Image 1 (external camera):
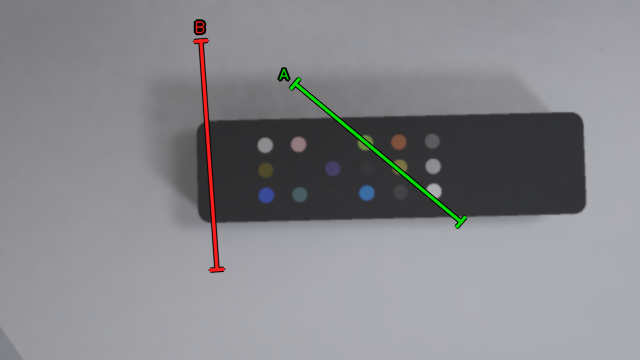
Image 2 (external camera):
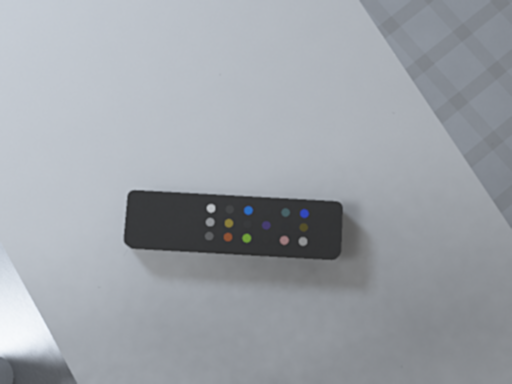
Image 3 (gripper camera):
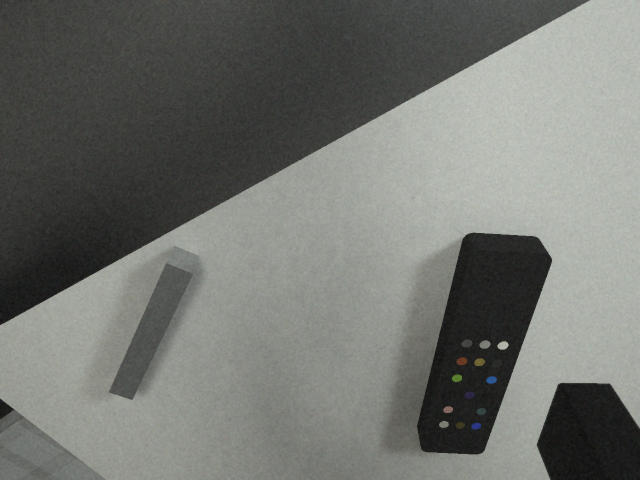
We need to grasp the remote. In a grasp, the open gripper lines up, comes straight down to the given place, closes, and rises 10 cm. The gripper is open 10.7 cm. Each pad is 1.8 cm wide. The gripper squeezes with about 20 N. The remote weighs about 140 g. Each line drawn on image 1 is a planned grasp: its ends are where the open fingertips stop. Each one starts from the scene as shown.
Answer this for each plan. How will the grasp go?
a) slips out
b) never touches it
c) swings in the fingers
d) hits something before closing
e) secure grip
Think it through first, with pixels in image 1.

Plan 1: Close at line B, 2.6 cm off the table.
Open fingertips: (200, 40) and (217, 269)
Way in: clear.
Between the pads: nothing. They close 0.7 cm short of it.
Answer: b

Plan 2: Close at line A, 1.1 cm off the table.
Open fingertips: (295, 83) and (461, 221)
Way in: a finger hits the remote at (477, 209).
Answer: d
